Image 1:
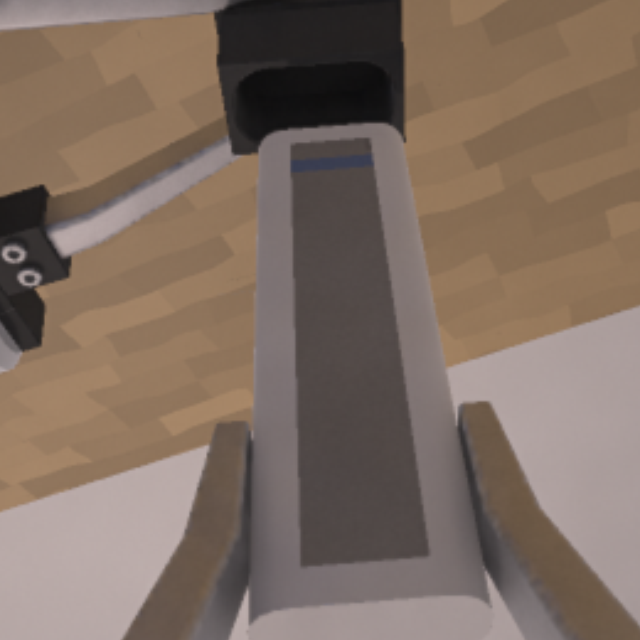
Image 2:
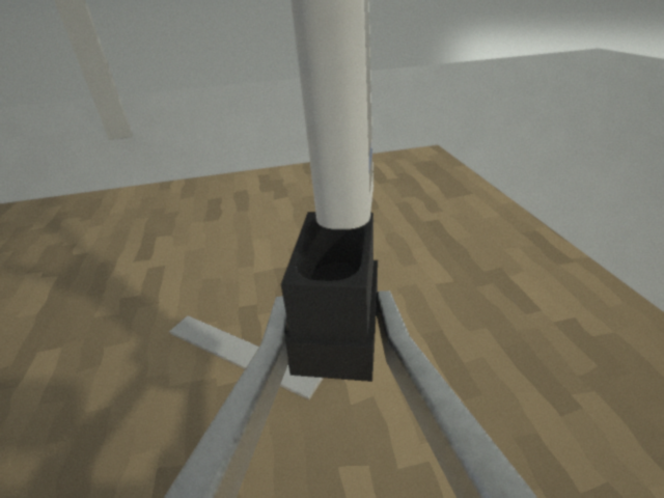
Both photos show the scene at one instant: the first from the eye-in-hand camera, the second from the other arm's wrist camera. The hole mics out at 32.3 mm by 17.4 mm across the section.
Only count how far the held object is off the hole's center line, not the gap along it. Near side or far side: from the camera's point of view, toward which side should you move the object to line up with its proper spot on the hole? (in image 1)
Near side

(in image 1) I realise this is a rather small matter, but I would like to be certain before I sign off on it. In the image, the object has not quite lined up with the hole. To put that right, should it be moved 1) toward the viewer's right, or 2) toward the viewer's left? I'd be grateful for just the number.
2
